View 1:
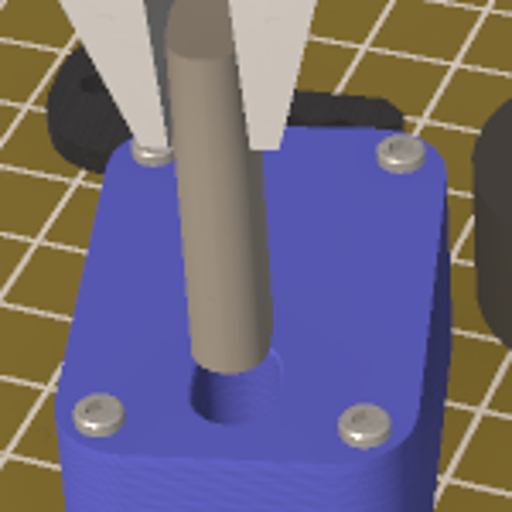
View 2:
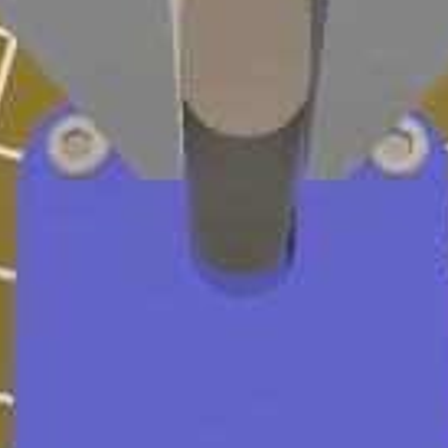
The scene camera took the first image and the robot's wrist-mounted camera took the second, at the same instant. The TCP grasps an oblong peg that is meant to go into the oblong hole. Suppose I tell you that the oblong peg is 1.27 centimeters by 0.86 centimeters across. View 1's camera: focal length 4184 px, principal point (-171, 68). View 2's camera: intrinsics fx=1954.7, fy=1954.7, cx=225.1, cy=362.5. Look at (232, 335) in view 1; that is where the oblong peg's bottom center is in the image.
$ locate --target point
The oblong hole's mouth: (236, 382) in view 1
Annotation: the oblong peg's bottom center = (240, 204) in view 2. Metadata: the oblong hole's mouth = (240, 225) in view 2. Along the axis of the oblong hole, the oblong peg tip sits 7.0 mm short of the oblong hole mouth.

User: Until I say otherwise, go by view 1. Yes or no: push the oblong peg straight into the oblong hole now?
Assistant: Yes. It's lined up and straight, so push it straight in.
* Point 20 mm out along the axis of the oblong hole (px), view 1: (225, 242)
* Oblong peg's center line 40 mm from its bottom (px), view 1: (210, 43)
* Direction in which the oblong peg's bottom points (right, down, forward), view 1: [0.12, 0.80, 0.59]
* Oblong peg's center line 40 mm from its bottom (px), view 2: (244, 55)
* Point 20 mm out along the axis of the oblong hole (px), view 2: (242, 166)
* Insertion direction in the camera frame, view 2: [0.00, 0.17, 0.99]
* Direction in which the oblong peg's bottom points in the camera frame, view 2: [0.00, 0.17, 0.99]
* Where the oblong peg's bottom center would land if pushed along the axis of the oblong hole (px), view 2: (239, 223)
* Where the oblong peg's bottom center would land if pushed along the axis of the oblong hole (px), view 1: (236, 383)
